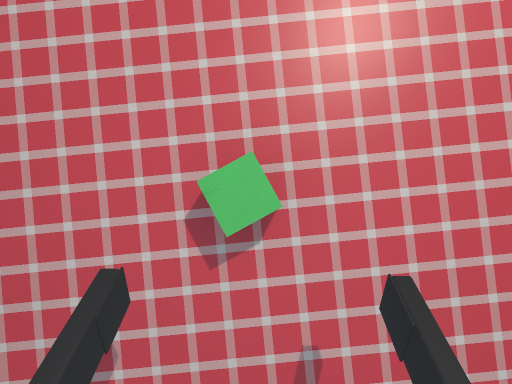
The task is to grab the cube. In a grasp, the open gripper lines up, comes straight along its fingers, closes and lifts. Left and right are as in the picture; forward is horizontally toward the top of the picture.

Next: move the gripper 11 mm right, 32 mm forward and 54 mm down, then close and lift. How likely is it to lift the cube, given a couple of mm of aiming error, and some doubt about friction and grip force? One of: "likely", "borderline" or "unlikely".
borderline
